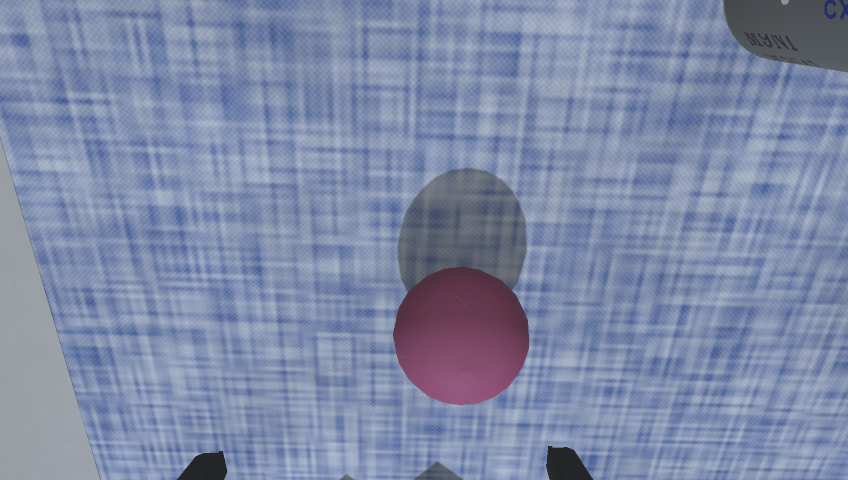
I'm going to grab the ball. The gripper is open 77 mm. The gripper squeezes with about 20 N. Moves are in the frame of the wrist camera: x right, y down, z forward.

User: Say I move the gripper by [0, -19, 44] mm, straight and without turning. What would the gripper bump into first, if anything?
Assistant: Nothing

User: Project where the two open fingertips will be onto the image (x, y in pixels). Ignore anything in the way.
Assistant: [275, 343] and [514, 340]

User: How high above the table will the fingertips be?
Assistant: 63 mm

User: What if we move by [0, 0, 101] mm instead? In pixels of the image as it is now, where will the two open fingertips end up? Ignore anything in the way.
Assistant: [313, 363] and [492, 360]

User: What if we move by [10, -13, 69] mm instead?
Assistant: [321, 347] and [529, 344]

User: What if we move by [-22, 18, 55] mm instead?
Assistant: [222, 446] and [445, 443]
